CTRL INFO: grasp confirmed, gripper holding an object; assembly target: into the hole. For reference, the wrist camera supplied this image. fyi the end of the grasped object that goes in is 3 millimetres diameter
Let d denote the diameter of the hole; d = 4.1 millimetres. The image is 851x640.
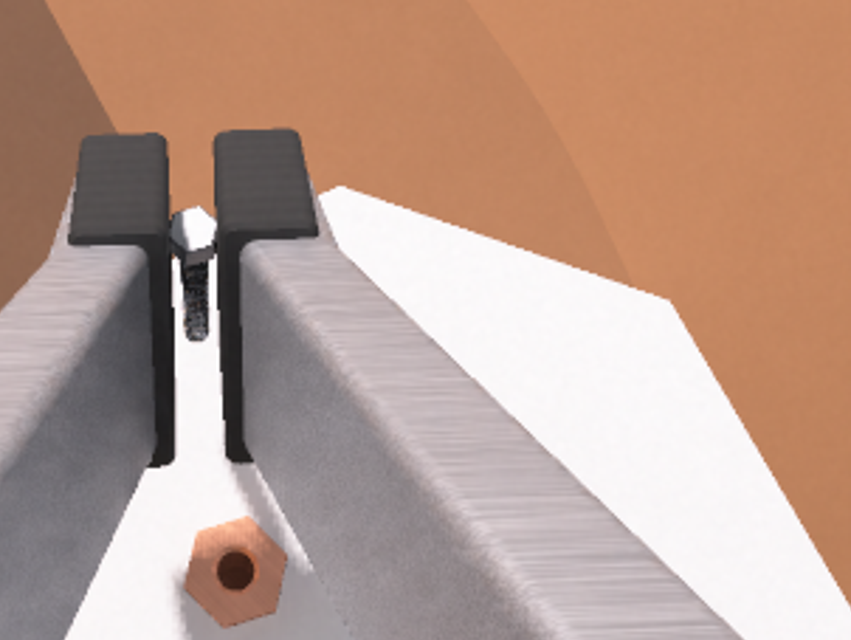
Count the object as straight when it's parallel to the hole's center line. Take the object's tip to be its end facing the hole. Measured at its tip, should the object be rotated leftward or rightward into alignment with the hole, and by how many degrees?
Rightward, 2°
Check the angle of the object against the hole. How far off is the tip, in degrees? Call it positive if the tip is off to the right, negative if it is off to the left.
-2°
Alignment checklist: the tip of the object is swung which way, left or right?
left
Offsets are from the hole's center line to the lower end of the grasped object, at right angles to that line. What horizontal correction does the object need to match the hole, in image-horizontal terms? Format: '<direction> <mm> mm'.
right 4 mm
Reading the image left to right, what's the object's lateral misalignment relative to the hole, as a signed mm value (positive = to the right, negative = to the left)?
-4 mm
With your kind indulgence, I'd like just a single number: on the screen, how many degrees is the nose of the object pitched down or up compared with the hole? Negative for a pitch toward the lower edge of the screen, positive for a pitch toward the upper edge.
-7°
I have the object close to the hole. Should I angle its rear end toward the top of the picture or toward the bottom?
Bottom
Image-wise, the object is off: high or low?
High
